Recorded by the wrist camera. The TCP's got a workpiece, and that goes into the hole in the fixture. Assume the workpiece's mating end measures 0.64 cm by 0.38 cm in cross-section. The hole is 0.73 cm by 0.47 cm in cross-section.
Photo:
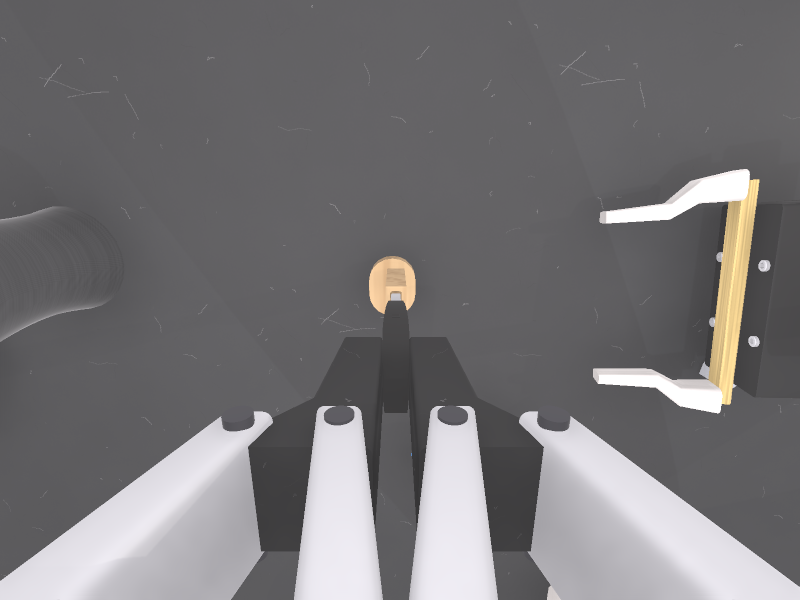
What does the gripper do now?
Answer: It's lined up and straight, so guide it straight in.
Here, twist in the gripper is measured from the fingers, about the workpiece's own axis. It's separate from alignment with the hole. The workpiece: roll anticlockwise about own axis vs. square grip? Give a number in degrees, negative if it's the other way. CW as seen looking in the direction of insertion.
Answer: 0
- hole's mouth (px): x=395, y=299
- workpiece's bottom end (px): x=395, y=300
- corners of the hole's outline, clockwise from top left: x=390, y=291, x=401, y=291, x=401, y=307, x=390, y=307
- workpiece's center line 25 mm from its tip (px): x=395, y=320
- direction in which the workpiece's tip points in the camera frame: [0.00, -0.28, 0.96]
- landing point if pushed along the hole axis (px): x=395, y=299
